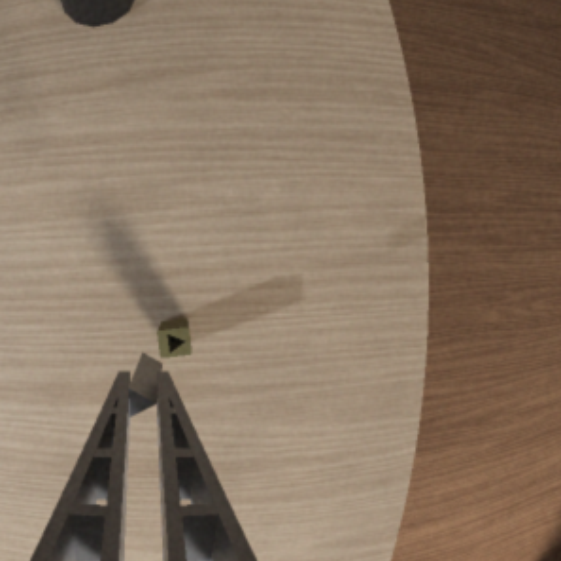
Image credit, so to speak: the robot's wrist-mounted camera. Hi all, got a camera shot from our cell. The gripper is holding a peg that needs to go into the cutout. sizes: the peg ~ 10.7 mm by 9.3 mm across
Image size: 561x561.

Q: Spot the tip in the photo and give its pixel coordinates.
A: (149, 363)
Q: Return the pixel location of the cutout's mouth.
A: (174, 343)
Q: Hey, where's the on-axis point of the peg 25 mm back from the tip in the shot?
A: (145, 377)
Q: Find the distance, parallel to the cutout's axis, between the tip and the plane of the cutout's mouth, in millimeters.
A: Unclear from nearly end-on: about 17 to 41 mm. A look from the side would help.
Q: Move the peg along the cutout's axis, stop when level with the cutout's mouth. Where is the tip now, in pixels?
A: (154, 347)
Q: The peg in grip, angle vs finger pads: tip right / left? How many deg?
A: 4° right
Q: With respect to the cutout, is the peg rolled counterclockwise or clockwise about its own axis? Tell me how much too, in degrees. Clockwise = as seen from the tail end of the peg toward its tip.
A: 8° clockwise
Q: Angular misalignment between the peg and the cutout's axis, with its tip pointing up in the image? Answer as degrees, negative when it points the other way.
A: -1
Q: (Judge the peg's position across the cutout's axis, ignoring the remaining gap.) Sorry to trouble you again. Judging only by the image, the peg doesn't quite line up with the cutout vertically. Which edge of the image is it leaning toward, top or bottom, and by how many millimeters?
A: Bottom, 3 mm
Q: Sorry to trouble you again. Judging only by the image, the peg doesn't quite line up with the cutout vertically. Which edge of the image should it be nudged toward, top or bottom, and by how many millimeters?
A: Top, 3 mm
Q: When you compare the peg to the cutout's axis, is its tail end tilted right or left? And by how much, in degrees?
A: 1° right
